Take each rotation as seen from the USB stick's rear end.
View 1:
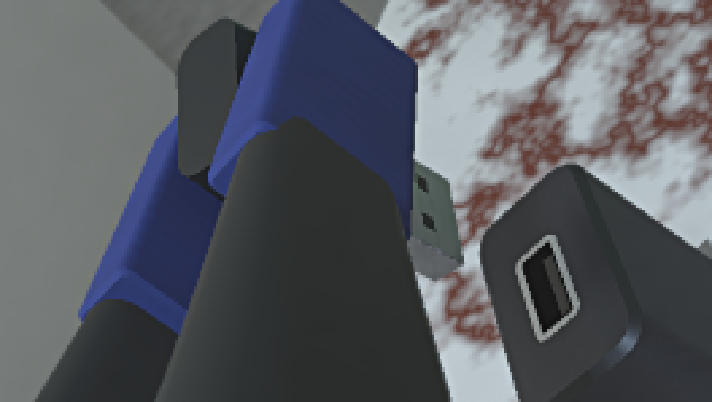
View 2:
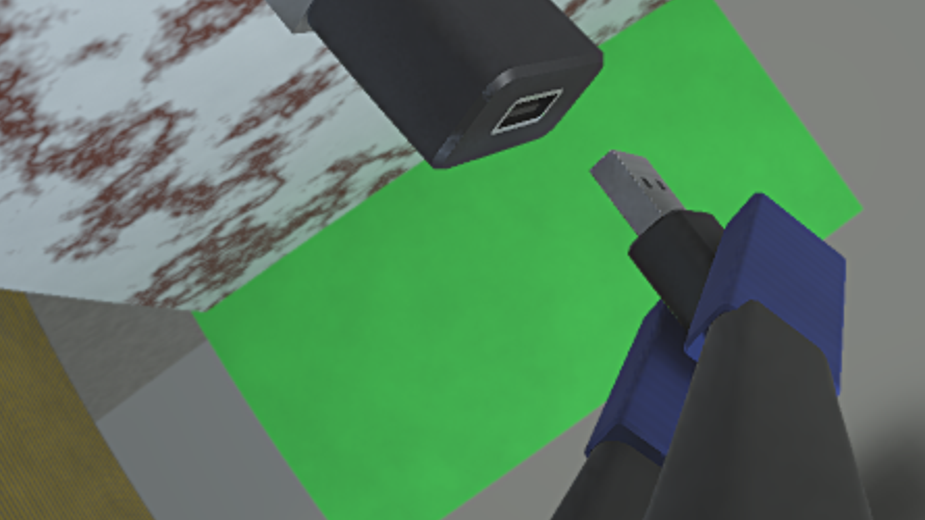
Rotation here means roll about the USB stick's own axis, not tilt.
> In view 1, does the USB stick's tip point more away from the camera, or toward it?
away
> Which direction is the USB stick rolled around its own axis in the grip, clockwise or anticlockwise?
clockwise
